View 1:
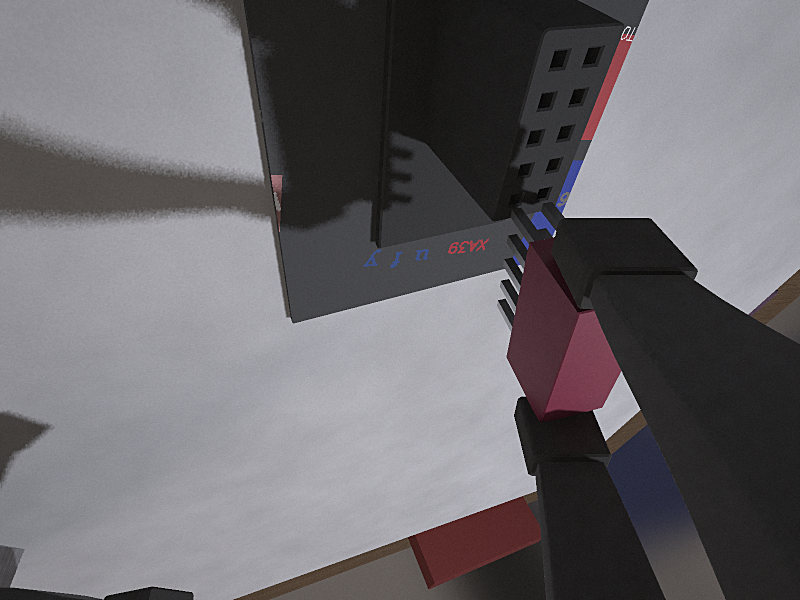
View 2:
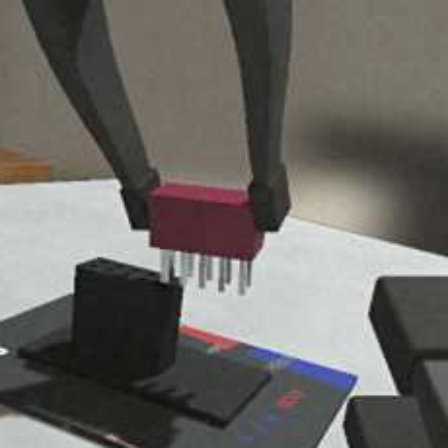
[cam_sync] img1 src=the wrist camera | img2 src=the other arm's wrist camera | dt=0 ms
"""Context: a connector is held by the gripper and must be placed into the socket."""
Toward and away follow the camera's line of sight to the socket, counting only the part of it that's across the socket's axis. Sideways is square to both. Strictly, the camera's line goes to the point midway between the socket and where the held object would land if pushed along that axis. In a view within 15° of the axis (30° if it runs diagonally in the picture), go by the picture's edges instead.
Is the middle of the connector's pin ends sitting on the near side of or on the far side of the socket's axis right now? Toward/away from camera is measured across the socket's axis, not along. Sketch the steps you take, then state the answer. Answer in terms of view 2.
View 2: leading end at (205,283), socket at (129,271)
View 1: leading end at (521,258), socket at (550,135)
Let g be the gap along the axis, d the offset away from view 2's camera, and s the offset to the right in view 2
s ≈ 31.3 mm
In view 2 it looks -1.9 mm out along the axis: 0.96 g + 0.29 d - 0.02 s = -1.9
In view 1 it looks 27.4 mm across the axis (down is positive): -0.87 d + 0.49 s = 27.4
Solving: g = 2.9 mm, d = -13.9 mm
Final answer: near side
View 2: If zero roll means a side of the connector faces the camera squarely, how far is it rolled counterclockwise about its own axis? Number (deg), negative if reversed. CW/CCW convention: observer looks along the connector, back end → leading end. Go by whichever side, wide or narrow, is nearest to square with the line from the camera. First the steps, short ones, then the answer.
Across its leading end, its midline runs from (165,277) to (247,290)
Square to the camera, that would run from (162,282) to (249,284)
So it's rolled about 18° clockwise
Final answer: -18
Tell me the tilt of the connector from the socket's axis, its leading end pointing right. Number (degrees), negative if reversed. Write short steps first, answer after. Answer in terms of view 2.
Leading end at (205,283)
30 mm back along its center line: (207,211)
If it were straight, that would be at (215,209)
The difference has a component of 8.5 px left
At about 2.64 px/mm, that's 8.5 / 2.64 = 3.2 mm
Its back end leans asin(3.2 / 30) = 6° that way, so its leading end points right
Final answer: 6
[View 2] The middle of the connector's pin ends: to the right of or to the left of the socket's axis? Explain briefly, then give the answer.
Leading end at (205,283), socket at (129,271)
Gap along the axis ≈ 2.8 mm
Pushed straight in, it lands at (205,290)
Its miss has a component of 76.6 px right
Scale that way ≈ 2.44 px/mm
Offset = 76.6 / 2.44 = 31.4 mm
Final answer: right
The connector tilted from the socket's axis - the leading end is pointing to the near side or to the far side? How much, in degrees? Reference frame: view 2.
7 deg to the far side
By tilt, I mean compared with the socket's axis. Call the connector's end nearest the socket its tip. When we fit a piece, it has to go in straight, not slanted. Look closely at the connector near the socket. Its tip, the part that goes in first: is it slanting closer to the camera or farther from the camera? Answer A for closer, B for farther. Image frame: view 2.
B
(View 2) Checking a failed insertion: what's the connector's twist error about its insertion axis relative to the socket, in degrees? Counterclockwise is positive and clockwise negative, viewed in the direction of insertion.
7°
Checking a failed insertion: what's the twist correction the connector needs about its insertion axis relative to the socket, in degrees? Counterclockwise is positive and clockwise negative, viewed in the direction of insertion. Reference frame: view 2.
-7°
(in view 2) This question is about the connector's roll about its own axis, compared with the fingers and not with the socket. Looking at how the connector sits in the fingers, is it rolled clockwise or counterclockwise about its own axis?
counterclockwise
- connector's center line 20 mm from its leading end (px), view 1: (556,312)
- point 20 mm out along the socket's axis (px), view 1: (611,186)
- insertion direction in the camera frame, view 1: [-0.39, -0.70, 0.60]
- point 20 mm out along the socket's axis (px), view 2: (134,225)
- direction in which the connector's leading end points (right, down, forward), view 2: [0.00, 0.89, 0.46]
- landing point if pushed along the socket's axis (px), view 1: (516,252)
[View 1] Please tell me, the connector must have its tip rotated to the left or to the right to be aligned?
To the left.
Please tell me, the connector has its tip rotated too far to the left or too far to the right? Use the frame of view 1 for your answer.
Too far to the right.
